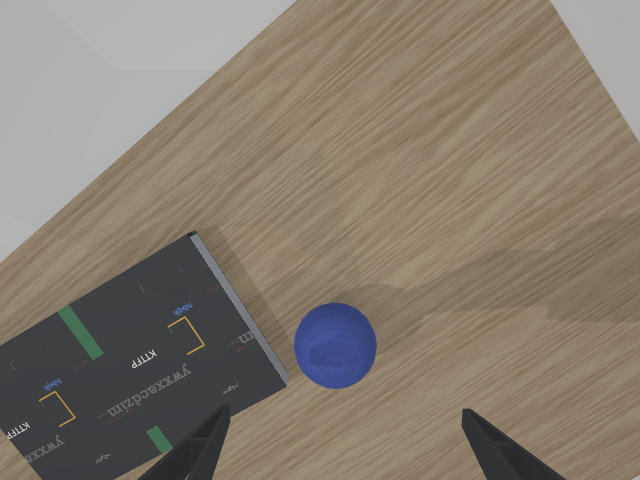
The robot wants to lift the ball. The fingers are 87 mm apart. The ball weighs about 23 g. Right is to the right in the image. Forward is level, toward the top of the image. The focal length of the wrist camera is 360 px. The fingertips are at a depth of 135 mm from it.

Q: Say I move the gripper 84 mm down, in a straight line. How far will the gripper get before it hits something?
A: About 58 mm

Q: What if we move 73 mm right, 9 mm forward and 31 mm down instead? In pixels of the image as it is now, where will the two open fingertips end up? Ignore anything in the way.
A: (406, 352) and (597, 355)

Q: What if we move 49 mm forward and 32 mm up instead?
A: (191, 324) and (520, 329)

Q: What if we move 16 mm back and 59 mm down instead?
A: (258, 369) and (418, 372)

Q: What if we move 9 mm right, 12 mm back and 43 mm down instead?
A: (271, 379) and (445, 382)

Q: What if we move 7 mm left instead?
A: (211, 413) and (443, 416)

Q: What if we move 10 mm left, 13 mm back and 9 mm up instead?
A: (198, 463) and (441, 467)

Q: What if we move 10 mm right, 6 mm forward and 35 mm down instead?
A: (270, 353) and (456, 356)
